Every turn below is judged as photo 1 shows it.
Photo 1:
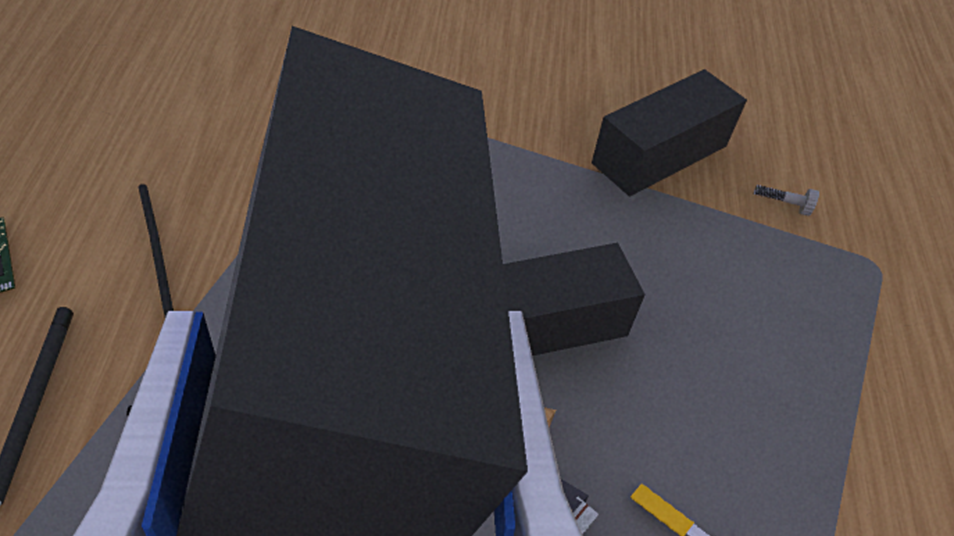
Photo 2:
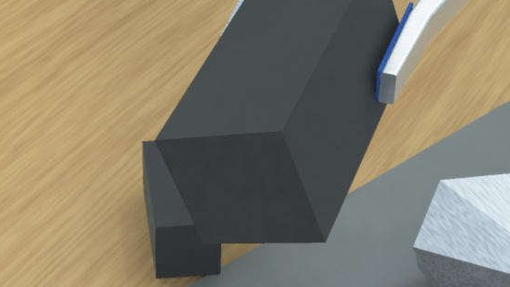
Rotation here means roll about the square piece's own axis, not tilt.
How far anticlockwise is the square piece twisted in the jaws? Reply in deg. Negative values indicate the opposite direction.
-20
